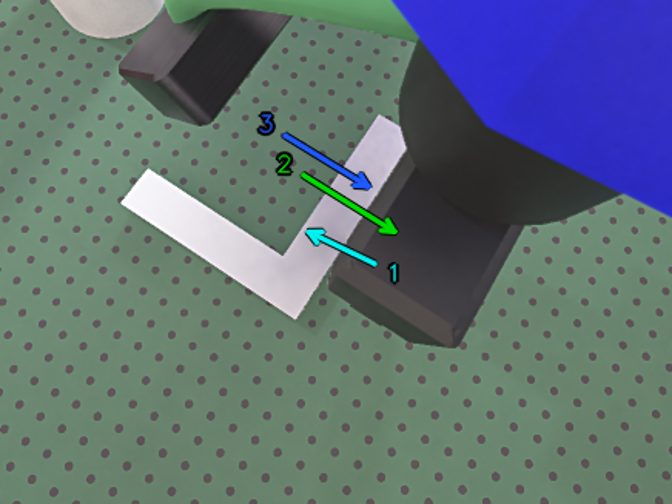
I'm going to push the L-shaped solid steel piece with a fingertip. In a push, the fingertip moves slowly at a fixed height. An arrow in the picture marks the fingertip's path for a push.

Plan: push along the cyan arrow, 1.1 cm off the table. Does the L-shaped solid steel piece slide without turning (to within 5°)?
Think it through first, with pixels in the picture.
The push goes from (374, 263) to (308, 232).
In the picture, it goes mostly left.
The center of mass is at (282, 221).
The push's line passes through the center of mass.
Pushing left, through the center of mass, slides it with almost no turn.
Answer: Yes.
